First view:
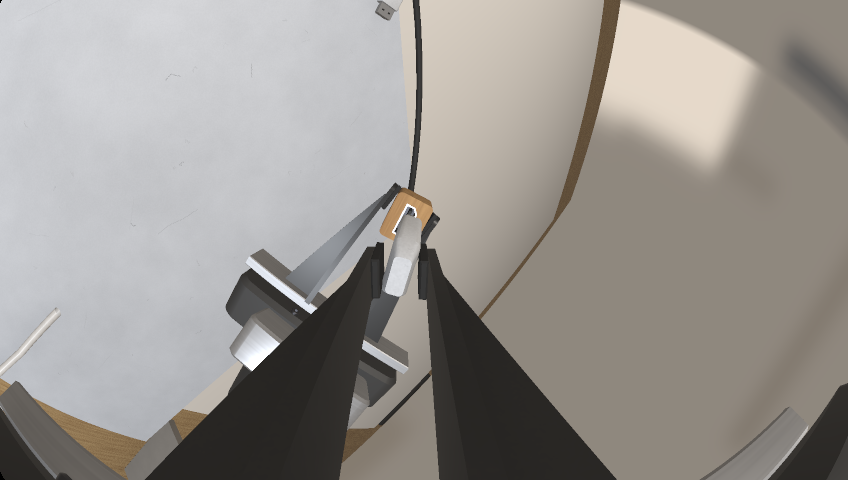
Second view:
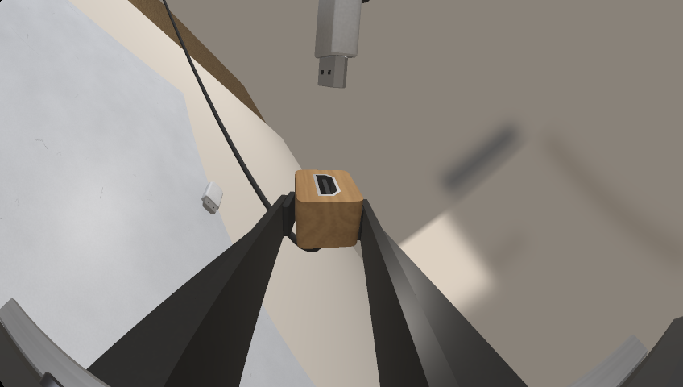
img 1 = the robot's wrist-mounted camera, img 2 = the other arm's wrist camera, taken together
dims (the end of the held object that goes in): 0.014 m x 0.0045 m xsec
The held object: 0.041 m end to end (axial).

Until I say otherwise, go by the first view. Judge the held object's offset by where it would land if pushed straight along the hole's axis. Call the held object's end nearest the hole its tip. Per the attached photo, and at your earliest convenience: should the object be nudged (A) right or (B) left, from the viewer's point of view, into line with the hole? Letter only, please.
B
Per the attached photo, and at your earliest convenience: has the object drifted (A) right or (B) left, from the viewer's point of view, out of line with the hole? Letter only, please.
A
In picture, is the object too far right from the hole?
Yes
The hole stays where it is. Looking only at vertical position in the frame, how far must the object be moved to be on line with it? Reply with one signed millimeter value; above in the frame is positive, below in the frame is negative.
-4 mm
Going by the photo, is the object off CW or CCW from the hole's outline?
It's off 11° CCW.
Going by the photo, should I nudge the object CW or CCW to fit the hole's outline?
Nudge it 11° CW.
